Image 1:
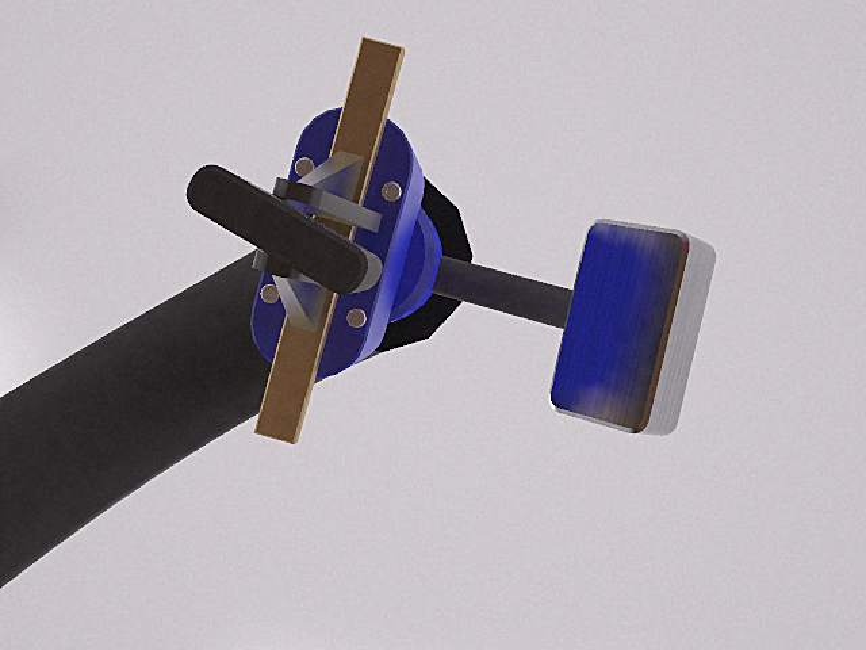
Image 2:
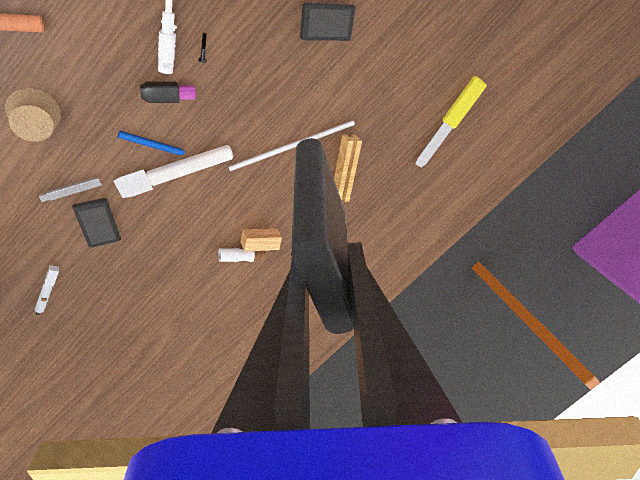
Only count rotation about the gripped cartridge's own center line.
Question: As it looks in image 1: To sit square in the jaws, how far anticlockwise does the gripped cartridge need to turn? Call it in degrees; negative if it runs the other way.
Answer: 15
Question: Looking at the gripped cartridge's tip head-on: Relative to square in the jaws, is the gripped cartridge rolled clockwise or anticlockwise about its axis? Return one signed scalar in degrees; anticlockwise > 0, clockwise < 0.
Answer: -15
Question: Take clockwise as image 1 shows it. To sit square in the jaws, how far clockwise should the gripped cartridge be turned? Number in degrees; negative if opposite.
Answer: -15
